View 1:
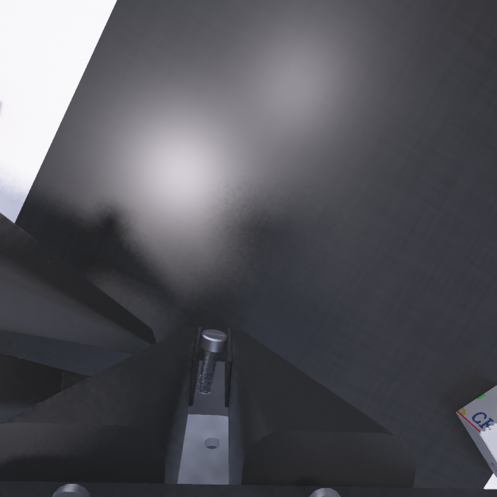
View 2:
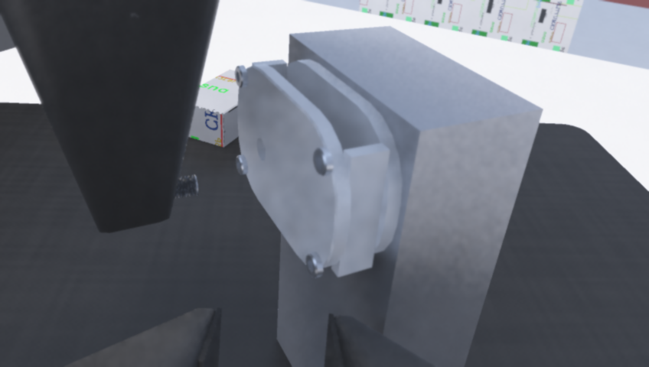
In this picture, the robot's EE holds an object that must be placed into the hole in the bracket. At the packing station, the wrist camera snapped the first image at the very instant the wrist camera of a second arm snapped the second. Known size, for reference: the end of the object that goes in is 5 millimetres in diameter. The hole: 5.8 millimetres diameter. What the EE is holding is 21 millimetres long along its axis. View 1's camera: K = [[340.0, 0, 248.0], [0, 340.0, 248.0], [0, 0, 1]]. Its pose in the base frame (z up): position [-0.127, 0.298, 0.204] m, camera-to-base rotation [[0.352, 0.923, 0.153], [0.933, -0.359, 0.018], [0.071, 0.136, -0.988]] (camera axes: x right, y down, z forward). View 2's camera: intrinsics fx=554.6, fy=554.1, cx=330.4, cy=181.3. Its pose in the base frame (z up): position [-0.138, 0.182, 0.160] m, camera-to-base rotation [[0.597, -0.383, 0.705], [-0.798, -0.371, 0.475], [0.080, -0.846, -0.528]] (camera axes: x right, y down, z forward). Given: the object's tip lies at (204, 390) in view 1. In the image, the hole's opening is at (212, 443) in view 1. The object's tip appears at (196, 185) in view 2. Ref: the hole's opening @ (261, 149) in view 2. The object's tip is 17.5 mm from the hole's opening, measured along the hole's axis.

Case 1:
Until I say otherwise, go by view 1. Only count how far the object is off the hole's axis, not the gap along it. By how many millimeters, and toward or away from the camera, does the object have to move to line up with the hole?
4.0 mm toward the camera.
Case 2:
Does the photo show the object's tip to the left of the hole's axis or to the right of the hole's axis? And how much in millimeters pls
4.3 mm left
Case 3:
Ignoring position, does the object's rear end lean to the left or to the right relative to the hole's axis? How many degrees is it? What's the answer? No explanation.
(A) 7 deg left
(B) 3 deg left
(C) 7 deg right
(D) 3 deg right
C
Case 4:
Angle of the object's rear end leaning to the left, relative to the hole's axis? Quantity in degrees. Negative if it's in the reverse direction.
-7
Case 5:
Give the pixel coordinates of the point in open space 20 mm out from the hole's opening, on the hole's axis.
(216, 390)
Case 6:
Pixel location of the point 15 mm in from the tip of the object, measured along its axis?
(211, 351)
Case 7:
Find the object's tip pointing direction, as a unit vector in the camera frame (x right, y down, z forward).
[-0.20, 0.97, 0.12]
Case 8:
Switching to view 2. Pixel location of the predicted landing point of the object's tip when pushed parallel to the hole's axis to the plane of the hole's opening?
(267, 171)
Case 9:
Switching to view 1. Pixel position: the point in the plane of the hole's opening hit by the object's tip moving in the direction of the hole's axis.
(200, 435)
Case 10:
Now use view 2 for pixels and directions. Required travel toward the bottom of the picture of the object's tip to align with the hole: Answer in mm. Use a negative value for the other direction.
-5.6
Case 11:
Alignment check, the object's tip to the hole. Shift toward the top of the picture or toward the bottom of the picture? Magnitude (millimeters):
5.6 mm up
